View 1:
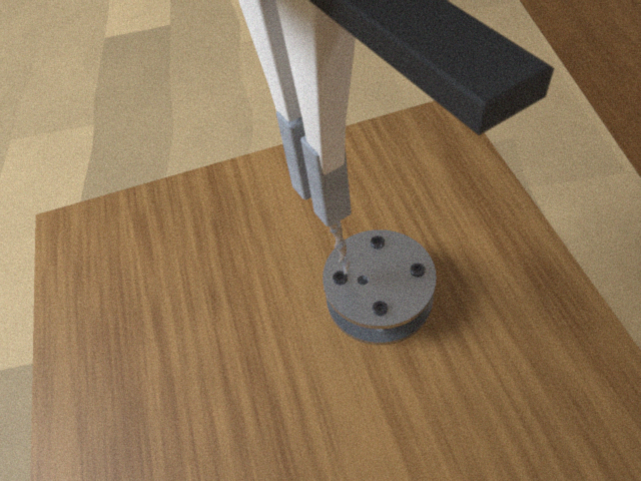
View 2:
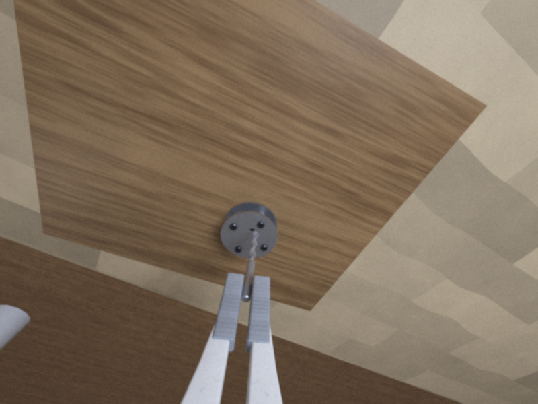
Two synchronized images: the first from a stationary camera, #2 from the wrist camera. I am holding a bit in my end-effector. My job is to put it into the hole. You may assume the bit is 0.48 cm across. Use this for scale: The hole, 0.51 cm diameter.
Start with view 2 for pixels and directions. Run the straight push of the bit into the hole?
No. Tilt the bit's back end 6° further from the camera, pivoting on its leading end. Move the bit 3.4 mm to the left and 5.6 mm further from the camera. Then push it straight in.
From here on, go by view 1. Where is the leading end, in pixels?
(346, 269)
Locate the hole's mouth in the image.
(362, 280)
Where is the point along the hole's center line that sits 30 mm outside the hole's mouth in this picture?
(360, 240)
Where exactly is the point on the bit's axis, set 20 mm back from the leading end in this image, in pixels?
(340, 245)
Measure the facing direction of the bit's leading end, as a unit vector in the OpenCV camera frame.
[0.15, 0.50, 0.85]
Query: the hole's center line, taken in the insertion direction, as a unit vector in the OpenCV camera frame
[0.09, 0.57, 0.82]
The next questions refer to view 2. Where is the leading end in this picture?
(256, 232)
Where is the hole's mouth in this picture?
(252, 230)
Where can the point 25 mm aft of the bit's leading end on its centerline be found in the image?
(253, 252)
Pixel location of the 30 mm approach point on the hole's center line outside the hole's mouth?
(248, 255)
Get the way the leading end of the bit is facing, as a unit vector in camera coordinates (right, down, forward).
[0.02, -0.39, 0.92]
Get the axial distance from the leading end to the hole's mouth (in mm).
9.6
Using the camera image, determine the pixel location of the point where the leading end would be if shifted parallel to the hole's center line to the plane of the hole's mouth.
(256, 225)
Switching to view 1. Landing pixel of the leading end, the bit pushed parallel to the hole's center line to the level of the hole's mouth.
(348, 281)
